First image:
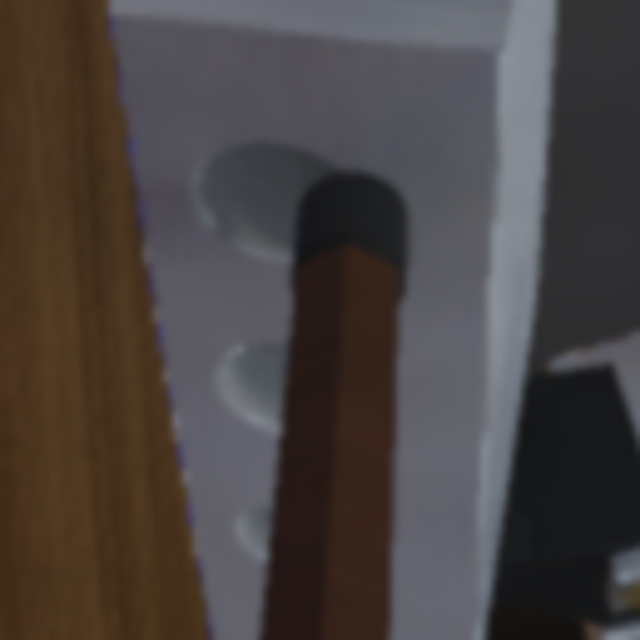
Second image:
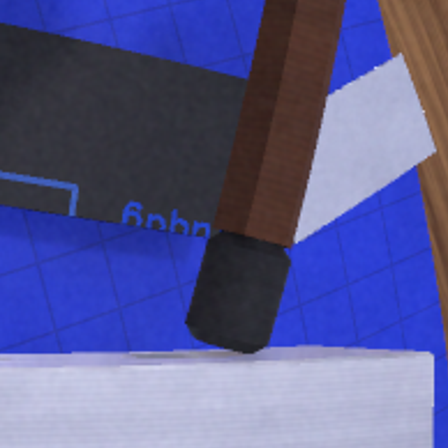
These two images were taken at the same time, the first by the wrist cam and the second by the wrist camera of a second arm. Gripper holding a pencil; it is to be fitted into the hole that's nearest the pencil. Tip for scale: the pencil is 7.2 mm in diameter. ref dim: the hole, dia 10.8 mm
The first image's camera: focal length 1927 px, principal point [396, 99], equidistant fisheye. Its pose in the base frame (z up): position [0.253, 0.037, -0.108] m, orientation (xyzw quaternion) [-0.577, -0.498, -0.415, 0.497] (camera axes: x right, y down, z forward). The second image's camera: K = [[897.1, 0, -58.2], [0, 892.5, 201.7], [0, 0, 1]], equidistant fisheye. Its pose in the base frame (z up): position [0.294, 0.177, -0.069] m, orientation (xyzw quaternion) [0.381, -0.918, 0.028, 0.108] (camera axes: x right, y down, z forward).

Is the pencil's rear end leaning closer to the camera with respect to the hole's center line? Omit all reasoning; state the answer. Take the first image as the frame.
Yes
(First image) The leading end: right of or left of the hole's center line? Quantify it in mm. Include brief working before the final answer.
Leading end at [353, 209], hole at [278, 205]
Gap along the axis ≈ 0.9 mm
Pushed straight in, it lands at [355, 199]
Its miss has a component of 73.5 px right
Scale that way ≈ 15.29 px/mm
Offset = 73.5 / 15.29 = 4.8 mm
=> Right, 4.8 mm
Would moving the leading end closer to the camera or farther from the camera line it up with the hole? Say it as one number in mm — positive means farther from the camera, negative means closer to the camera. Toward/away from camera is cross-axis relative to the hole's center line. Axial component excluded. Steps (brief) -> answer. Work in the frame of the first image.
The first image: leading end at [353, 209], hole at [278, 205]
The second image: leading end at [223, 345], hole at [188, 354]
Let g be the gap along the axis, d the offset away from the first image's camera, and s the offset to the right in the first image
s ≈ 4.8 mm
In the first image it looks -1.0 mm out along the axis: 0.76 g + 0.64 d - 0.02 s = -1.0
In the second image it looks 2.9 mm across the axis (right is positive): -1.0 d + 0.07 s = 2.9
Solving: g = 1.0 mm, d = -2.6 mm
=> 2.6
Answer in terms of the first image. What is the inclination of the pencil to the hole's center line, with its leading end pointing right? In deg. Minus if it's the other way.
-5
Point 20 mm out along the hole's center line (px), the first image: [210, 452]
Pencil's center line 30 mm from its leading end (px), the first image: [333, 528]
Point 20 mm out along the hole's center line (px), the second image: [182, 129]
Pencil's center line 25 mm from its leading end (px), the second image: [295, 52]
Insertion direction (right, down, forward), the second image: [0.00, 0.99, -0.13]
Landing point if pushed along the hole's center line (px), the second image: [223, 356]
